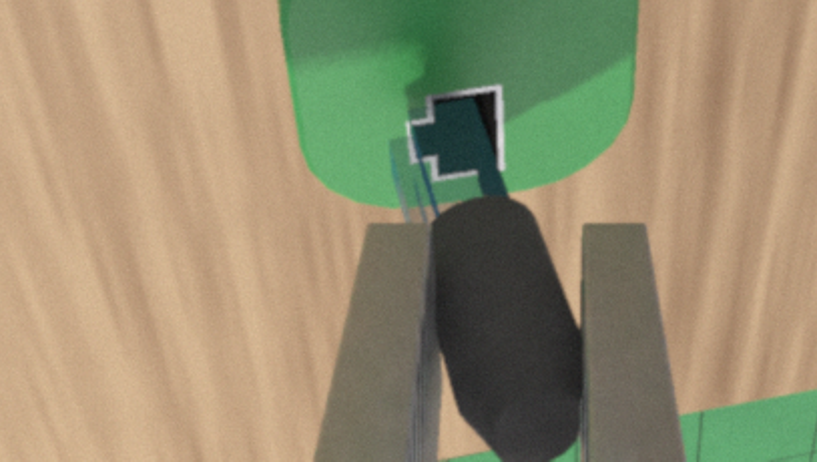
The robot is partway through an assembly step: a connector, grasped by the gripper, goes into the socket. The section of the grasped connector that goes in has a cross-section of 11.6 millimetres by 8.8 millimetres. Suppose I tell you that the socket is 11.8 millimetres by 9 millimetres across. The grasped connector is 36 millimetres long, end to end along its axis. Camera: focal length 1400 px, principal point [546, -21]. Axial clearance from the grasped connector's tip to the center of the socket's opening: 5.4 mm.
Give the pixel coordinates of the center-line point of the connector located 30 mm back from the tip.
[520, 376]
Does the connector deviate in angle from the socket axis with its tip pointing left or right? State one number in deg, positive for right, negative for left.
-4
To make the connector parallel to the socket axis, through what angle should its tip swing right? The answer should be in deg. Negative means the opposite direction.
+4
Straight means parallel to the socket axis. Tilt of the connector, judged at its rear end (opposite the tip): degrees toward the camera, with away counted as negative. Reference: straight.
4°
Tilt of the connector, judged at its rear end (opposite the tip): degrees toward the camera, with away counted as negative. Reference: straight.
4°
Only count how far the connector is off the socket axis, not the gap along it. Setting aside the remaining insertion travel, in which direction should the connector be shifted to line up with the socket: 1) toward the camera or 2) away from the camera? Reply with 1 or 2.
2
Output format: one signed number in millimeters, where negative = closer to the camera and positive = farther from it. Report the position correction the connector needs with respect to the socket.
4.7
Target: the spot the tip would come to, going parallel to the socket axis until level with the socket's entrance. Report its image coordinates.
[435, 109]
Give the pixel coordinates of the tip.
[443, 146]
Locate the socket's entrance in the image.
[466, 133]
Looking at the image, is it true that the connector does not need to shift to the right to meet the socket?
No
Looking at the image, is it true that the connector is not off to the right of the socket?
Yes
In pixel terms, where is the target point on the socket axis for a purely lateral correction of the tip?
[474, 170]
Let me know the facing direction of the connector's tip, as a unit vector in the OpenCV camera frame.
[-0.27, -0.56, 0.78]
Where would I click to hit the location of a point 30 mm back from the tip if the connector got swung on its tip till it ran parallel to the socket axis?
[496, 397]
